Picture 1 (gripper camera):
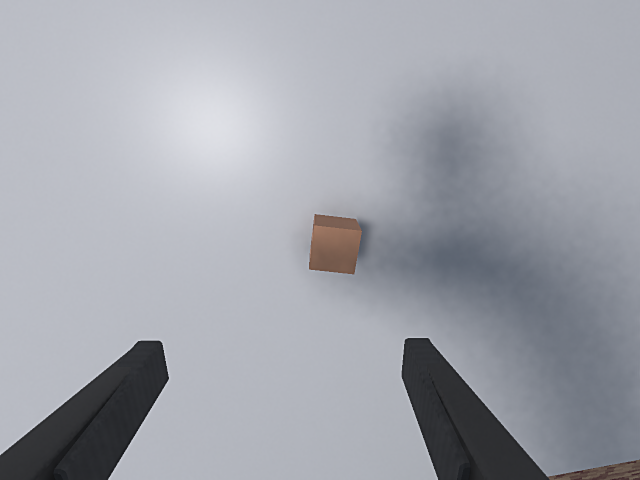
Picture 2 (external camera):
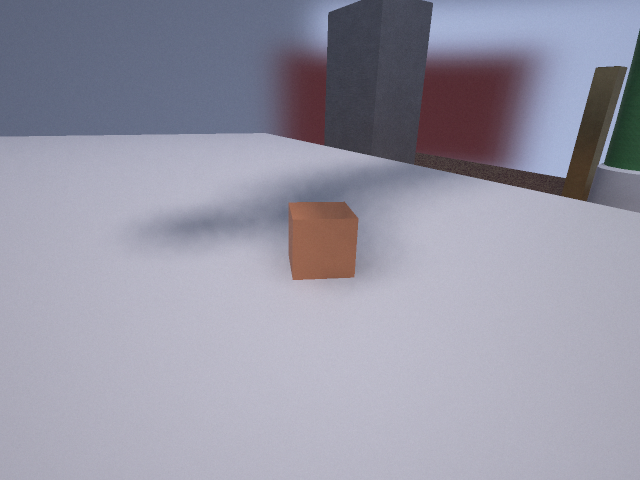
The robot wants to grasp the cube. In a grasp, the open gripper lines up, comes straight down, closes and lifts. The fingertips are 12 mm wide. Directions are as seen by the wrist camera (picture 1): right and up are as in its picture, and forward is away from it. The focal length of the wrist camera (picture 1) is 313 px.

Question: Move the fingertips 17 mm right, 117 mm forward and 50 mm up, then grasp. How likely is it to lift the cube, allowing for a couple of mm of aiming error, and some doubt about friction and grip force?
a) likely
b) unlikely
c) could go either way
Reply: a
